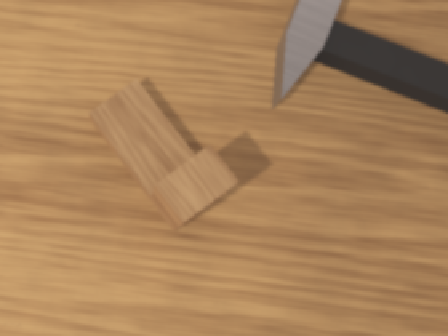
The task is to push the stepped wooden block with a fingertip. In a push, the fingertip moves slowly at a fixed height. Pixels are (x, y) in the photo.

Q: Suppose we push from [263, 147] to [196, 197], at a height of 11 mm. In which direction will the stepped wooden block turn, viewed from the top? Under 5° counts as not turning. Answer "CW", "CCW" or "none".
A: CW
